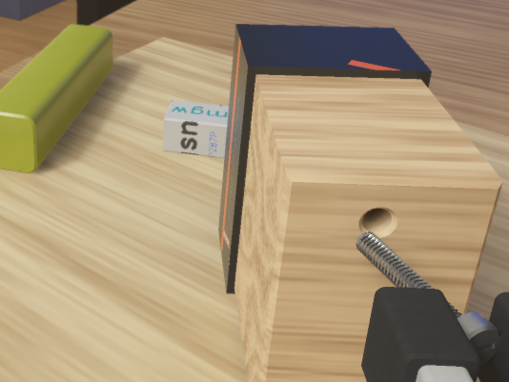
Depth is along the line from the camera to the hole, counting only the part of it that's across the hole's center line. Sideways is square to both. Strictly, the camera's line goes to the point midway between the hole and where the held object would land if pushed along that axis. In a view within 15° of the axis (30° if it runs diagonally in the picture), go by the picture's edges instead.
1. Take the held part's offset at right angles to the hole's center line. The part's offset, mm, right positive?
-3.2 mm
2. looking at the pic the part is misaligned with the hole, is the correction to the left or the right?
to the right
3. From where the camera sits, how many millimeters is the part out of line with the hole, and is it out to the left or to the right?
3.2 mm, to the left
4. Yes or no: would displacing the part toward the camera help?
Yes
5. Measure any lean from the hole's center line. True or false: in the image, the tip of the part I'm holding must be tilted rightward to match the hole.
True
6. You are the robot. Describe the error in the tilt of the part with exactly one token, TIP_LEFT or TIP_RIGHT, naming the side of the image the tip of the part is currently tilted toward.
TIP_LEFT
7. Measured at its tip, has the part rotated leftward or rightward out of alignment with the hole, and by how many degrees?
Leftward, 18.4°
